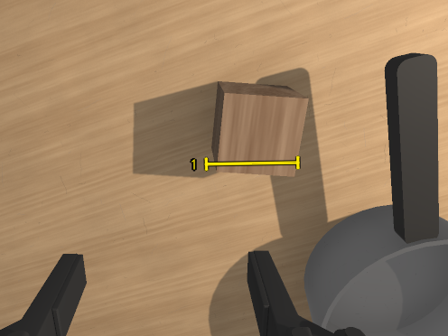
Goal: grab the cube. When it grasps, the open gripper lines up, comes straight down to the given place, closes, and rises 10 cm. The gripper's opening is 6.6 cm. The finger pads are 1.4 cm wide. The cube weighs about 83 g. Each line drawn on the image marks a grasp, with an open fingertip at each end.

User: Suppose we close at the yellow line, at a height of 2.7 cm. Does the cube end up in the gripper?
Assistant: Yes
